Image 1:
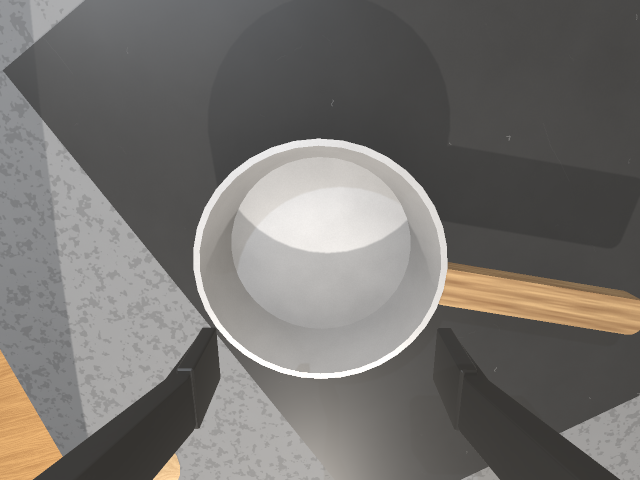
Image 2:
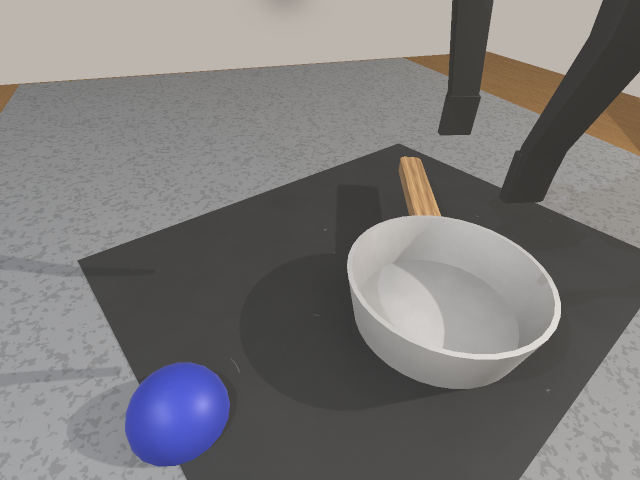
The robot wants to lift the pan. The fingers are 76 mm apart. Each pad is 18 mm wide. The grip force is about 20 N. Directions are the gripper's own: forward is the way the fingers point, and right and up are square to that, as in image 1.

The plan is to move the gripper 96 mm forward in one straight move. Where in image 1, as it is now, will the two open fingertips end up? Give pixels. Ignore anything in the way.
(261, 262) and (390, 262)

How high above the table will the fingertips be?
28 mm

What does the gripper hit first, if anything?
Nothing

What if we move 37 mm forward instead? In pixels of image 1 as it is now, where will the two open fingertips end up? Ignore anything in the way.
(240, 306) and (412, 307)
